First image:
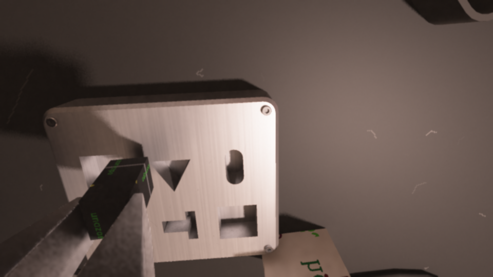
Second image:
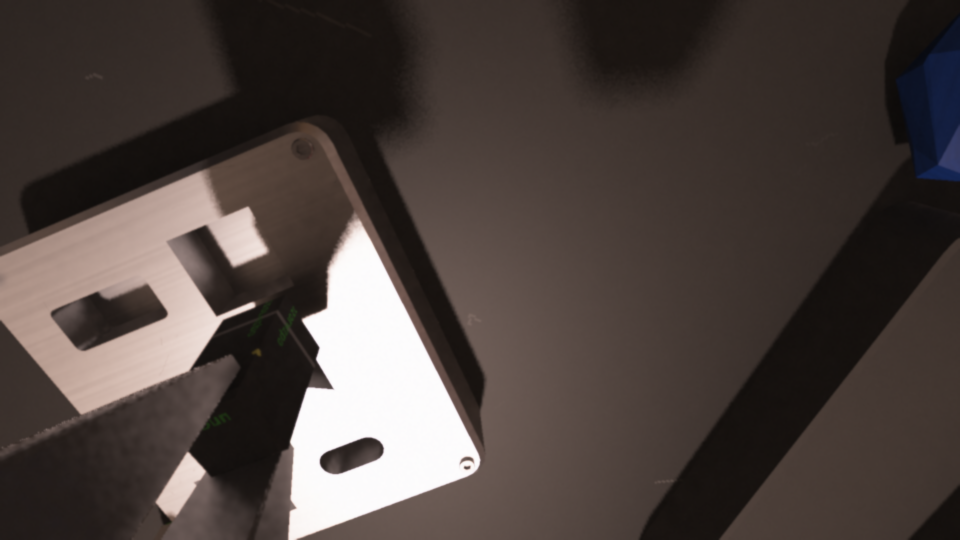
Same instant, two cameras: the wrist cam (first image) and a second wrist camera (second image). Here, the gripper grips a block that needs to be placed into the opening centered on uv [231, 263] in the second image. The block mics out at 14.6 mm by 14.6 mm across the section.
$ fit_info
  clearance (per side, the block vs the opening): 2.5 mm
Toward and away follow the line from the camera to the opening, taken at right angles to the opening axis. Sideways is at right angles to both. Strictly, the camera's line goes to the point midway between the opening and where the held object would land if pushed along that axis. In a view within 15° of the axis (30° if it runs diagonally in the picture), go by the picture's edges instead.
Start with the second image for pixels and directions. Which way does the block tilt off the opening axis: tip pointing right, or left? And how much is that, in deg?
Left, 1 degree

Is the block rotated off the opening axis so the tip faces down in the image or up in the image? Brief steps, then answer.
Tip at (274, 331)
30 mm back along its center line: (225, 432)
If it were straight, that would be at (218, 418)
The difference has a component of 14.7 px down in the image
At about 5.21 px/mm, that's 14.7 / 5.21 = 2.8 mm
Its rear end leans asin(2.8 / 30) = 5° that way, so its tip points up in the image
=> Up

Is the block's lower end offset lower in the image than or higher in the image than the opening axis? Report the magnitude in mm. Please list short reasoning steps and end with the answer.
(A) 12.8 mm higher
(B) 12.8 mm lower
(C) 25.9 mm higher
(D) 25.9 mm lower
Tip at (274, 331), opening at (231, 263)
Gap along the axis ≈ 8.0 mm
Pushed straight in, it lands at (284, 315)
Its miss has a component of 53.2 px down in the image
Scale that way ≈ 4.15 px/mm
Offset = 53.2 / 4.15 = 12.8 mm
=> B

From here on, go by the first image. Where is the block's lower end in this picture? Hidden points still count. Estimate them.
(133, 173)

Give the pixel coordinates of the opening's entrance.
(106, 175)

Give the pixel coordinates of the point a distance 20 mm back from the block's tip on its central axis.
(119, 199)

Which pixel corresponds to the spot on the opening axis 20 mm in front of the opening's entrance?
(83, 200)

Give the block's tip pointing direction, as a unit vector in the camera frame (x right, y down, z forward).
[-0.15, -0.35, 0.92]

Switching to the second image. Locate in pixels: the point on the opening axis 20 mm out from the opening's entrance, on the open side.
(190, 301)

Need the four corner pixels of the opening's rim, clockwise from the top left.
(165, 241), (248, 206), (294, 285), (216, 317)

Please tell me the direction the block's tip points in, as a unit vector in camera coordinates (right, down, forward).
[-0.10, -0.44, 0.89]

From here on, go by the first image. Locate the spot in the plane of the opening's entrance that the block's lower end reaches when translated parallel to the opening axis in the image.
(139, 164)

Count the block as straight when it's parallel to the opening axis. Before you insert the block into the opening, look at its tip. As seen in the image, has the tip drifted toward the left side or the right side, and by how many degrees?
The left side, 4 degrees

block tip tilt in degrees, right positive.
-4
